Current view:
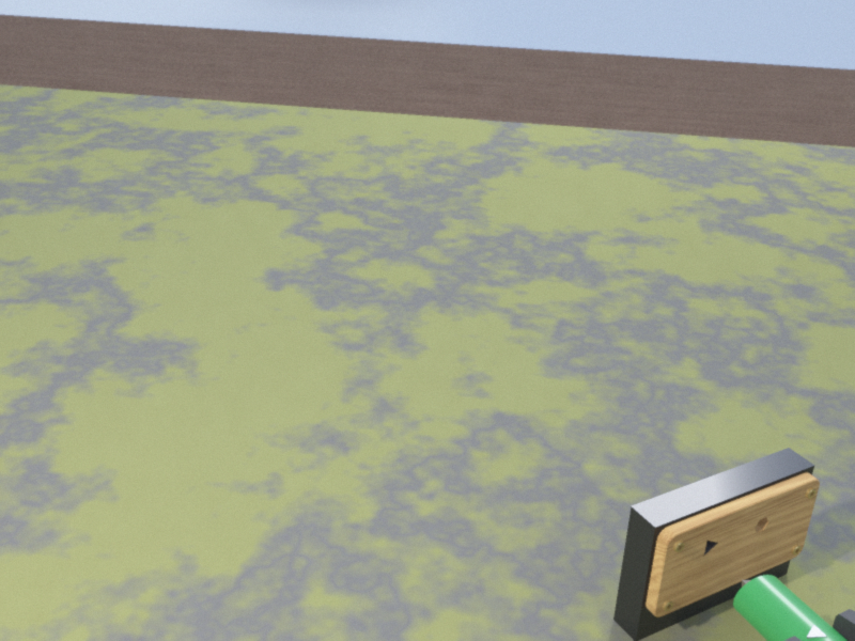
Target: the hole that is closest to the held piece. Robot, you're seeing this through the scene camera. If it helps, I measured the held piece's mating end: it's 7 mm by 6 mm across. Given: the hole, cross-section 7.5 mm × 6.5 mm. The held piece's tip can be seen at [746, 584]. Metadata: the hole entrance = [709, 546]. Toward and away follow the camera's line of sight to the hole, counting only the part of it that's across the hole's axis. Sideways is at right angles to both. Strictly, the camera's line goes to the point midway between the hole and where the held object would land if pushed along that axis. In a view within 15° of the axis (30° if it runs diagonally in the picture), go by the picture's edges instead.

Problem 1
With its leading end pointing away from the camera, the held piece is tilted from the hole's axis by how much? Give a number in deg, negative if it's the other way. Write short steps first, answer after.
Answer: If it were straight, the held piece would be seen about 63° from end-on
It's seen about 53° from end-on
Its back end leans 63 - 53 = 10° closer to the camera, so its leading end points farther from the camera
Final answer: 10

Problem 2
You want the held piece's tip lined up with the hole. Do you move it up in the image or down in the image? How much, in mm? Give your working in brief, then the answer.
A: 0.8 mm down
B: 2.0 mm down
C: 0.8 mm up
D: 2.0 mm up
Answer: Leading end at [746, 584], hole at [709, 546]
Gap along the axis ≈ 20.2 mm
Pushed straight in, it lands at [705, 550]
Its miss has a component of 5.5 px down in the image
Scale that way ≈ 2.75 px/mm
Offset = 5.5 / 2.75 = 2.0 mm
Final answer: D

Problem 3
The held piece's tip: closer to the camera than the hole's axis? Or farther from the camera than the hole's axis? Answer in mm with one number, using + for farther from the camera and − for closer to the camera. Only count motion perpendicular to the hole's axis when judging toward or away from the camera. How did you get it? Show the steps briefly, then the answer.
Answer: Leading end at [746, 584], hole at [709, 546]
Gap along the axis ≈ 20.2 mm
Pushed straight in, it lands at [705, 550]
Its miss has a component of 0.4 px closer to the camera
Scale that way ≈ 1.46 px/mm
Offset = 0.4 / 1.46 = 0.3 mm
Final answer: -0.3

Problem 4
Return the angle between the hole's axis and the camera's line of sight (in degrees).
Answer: 60

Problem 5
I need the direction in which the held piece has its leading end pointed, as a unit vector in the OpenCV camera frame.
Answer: [-0.36, -0.36, 0.86]

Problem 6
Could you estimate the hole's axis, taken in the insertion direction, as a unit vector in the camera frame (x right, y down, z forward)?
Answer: [-0.49, -0.42, 0.76]

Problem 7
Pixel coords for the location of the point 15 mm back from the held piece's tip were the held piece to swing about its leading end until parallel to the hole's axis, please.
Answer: [779, 612]
